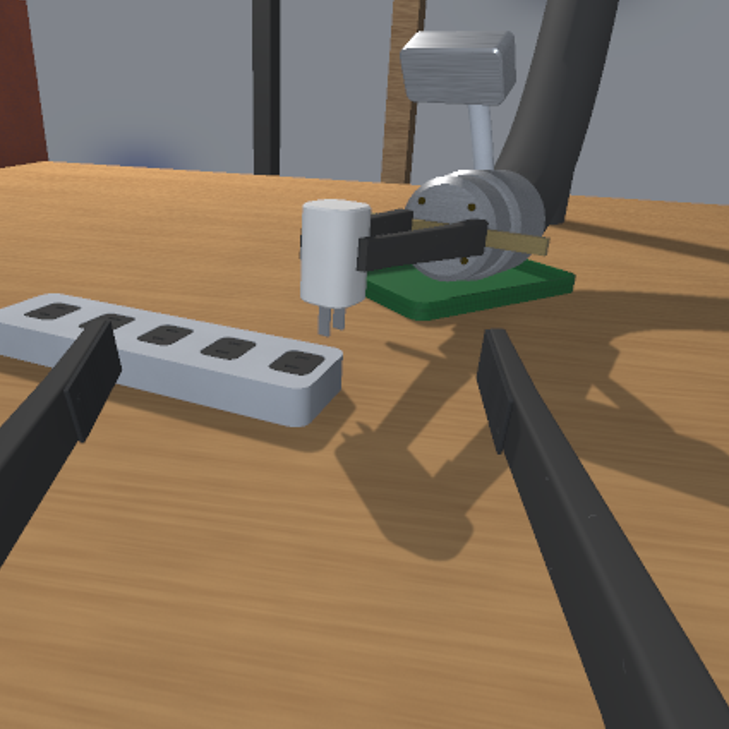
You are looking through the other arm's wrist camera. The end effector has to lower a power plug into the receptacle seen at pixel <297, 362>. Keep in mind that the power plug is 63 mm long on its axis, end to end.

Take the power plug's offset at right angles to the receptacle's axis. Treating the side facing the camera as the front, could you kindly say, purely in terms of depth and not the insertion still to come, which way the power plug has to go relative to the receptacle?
Toward the front
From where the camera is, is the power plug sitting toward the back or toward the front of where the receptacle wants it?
back
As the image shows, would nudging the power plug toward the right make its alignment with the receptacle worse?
Yes
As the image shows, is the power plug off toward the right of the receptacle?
Yes
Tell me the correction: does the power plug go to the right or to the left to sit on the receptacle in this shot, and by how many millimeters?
To the left, 16.4 millimeters
